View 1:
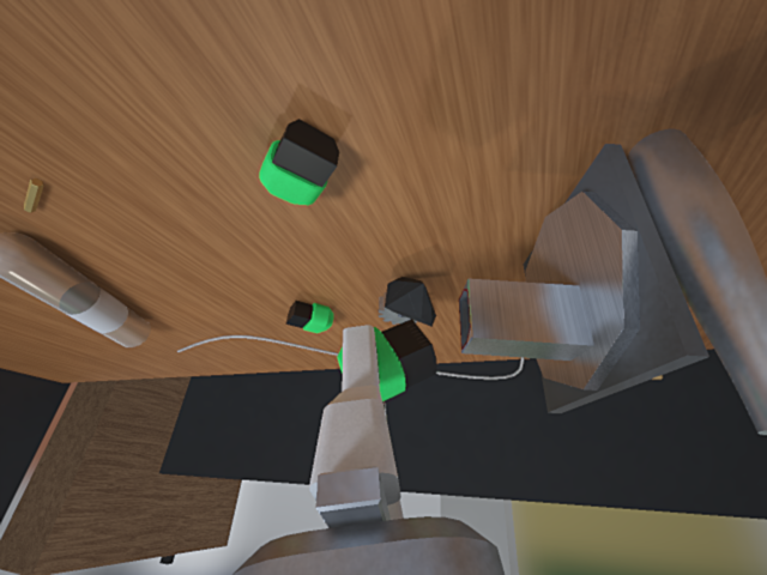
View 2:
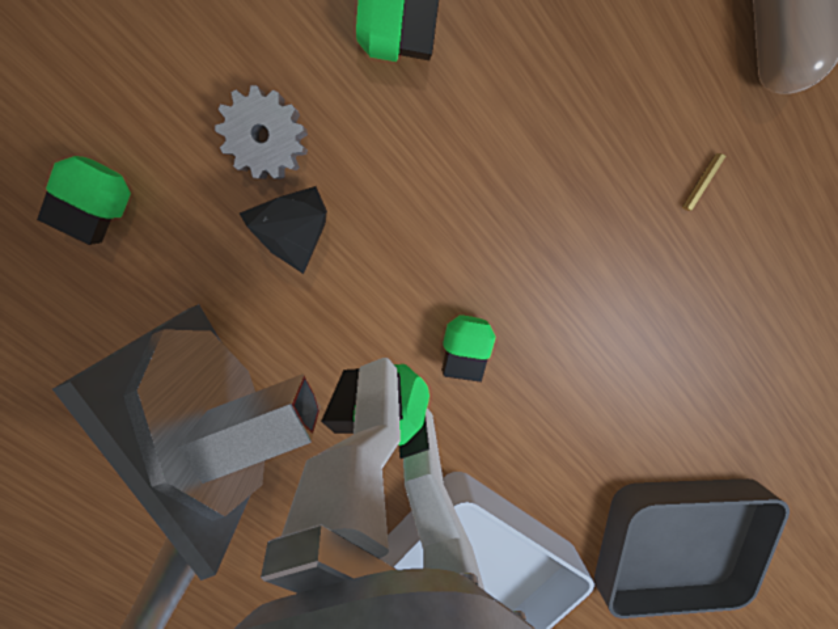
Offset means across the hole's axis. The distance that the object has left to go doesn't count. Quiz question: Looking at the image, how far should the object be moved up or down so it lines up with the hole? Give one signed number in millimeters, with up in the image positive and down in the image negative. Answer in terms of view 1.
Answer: +11.5 mm

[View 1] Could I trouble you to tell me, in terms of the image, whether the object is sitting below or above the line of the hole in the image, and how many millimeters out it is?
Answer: Below, 11.5 mm

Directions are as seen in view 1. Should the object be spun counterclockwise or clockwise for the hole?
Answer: Clockwise

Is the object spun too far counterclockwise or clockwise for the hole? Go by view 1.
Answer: Counterclockwise

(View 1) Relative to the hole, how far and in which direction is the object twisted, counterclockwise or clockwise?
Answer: It's twisted 22.0° counterclockwise.

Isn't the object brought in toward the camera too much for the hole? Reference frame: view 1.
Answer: Yes

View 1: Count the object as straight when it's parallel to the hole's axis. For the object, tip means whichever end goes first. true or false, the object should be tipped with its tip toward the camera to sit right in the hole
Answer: true

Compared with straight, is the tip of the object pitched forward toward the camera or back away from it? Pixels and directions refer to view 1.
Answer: The tip is pitched back away from the camera.

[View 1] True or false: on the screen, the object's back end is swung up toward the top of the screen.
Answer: False

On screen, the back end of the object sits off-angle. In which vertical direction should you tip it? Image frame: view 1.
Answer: Up

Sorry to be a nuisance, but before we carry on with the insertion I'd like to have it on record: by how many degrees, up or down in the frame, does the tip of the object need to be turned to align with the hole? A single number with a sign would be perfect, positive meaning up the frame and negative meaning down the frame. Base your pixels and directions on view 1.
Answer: -25.5°
